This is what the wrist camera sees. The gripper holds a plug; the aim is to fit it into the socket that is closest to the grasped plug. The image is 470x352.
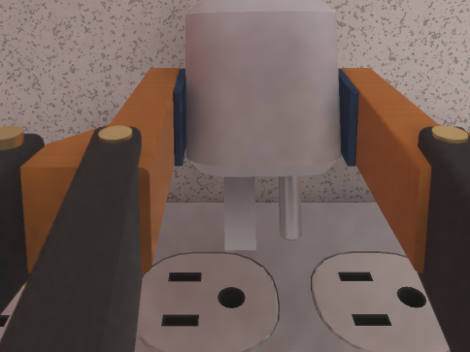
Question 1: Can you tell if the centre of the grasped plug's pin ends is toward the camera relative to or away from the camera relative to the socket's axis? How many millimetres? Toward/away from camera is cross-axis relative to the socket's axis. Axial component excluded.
3 mm toward

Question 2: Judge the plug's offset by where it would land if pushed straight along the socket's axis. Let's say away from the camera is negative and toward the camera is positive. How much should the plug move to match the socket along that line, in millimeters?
-3 mm

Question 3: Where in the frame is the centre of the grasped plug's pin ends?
(263, 237)

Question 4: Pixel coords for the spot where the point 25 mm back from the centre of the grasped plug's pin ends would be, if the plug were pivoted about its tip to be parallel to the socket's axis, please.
(265, 127)

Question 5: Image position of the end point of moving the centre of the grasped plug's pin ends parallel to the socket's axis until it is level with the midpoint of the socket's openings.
(262, 307)

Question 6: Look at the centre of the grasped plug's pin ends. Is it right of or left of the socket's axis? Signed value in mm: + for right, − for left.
13

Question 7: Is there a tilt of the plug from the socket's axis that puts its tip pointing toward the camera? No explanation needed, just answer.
Yes

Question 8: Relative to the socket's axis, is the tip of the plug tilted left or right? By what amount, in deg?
1° right

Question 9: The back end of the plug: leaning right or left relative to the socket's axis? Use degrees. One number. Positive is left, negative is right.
1

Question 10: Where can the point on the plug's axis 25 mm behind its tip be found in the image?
(261, 119)

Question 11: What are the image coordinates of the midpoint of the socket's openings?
(205, 297)

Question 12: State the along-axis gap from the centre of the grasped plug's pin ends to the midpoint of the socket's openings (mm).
17

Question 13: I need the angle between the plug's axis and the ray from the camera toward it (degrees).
69
